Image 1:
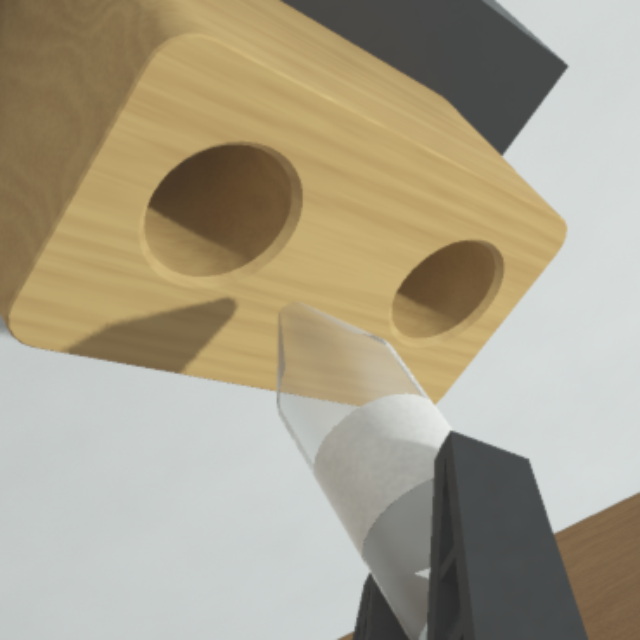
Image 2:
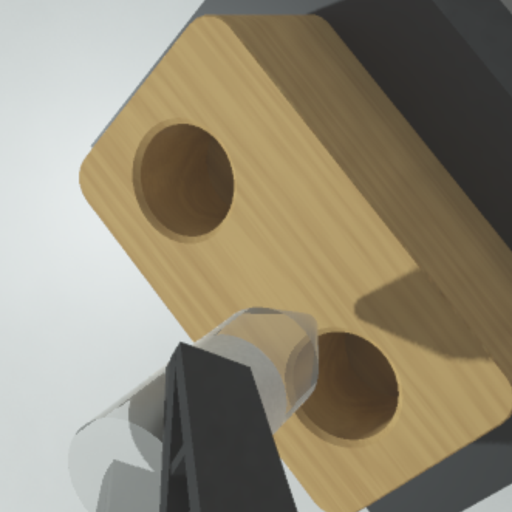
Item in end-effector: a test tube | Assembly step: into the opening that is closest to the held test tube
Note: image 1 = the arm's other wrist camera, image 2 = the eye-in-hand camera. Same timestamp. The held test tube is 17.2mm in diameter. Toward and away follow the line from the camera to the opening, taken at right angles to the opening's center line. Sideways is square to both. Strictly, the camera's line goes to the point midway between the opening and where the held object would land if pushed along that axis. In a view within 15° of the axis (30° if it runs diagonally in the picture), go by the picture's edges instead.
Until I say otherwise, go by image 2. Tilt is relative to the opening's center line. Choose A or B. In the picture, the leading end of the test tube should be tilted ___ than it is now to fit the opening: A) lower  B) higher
A

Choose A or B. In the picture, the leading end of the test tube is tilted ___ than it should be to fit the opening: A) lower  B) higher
B

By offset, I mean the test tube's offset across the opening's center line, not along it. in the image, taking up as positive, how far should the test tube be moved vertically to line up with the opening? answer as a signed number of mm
-12.4 mm

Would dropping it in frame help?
Yes

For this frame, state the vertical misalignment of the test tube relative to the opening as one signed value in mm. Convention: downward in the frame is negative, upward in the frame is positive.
+12.4 mm
